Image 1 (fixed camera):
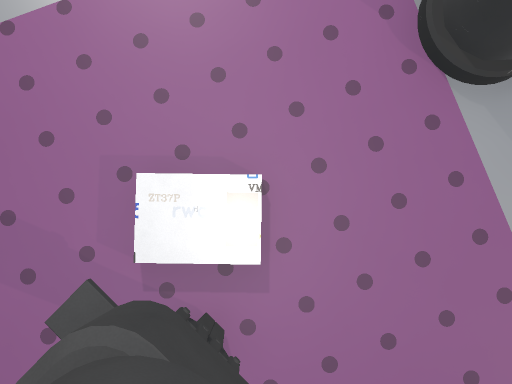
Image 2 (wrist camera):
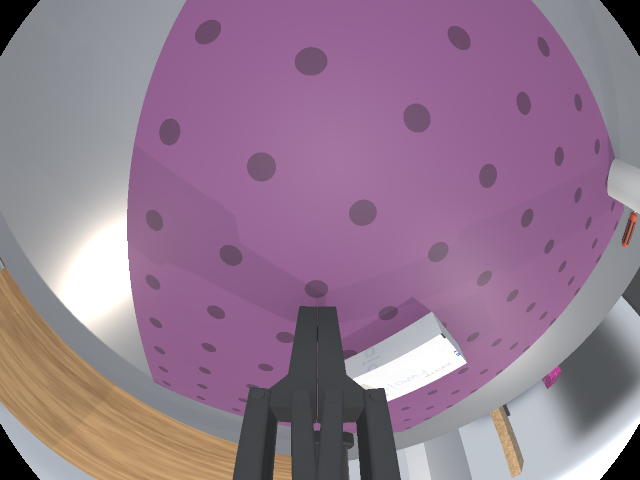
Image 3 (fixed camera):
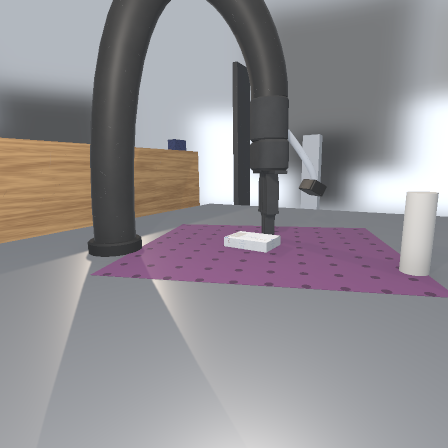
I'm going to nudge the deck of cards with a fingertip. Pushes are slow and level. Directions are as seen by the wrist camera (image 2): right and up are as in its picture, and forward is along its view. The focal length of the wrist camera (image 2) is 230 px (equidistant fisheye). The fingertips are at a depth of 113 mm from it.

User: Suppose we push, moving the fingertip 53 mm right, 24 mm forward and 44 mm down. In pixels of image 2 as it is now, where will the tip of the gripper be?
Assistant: (394, 363)

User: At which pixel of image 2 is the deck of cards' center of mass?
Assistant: (398, 369)

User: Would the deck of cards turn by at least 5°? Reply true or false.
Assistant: false
